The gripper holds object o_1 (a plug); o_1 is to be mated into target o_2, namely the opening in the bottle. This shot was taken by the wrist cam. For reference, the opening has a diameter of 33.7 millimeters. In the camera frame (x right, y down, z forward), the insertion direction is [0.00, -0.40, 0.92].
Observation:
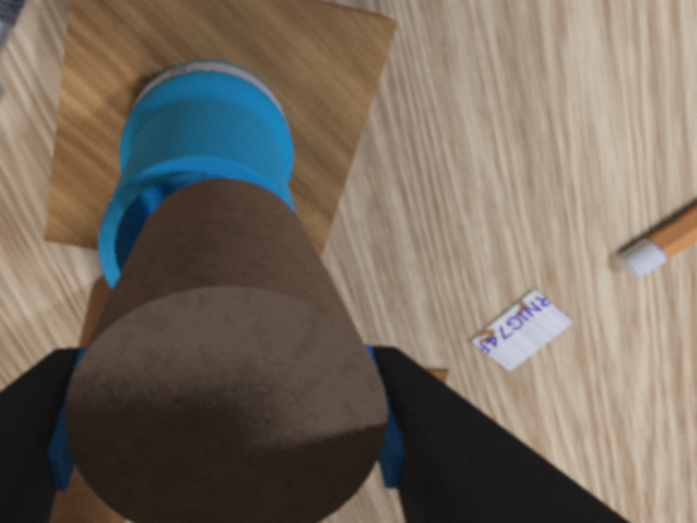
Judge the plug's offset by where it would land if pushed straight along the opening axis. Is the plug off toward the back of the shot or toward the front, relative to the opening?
Toward the front

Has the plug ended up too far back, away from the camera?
No

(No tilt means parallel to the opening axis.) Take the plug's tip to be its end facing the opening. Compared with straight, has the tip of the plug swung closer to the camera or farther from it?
farther

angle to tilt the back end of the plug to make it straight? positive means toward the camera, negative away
-4°
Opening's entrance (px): (199, 252)
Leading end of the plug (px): (223, 259)
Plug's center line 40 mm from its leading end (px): (225, 417)
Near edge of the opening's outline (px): (201, 173)
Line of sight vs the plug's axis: 26 deg
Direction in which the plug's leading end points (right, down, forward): [0.00, -0.34, 0.94]
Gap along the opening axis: 11.2 mm
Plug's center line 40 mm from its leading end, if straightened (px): (224, 436)
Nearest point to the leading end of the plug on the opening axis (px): (197, 283)
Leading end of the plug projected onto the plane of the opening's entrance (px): (223, 230)
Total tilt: 4 deg
